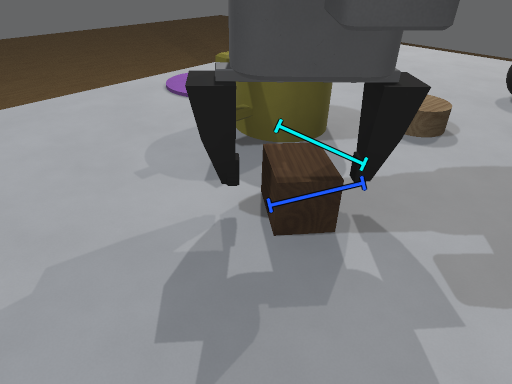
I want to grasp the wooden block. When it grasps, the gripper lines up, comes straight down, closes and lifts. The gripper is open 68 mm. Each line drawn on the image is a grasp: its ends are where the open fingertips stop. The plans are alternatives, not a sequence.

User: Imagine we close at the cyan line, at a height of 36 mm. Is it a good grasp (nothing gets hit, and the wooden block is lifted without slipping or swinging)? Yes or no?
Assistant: No

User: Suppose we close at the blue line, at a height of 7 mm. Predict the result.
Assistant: A finger hits the wooden block on the way in.
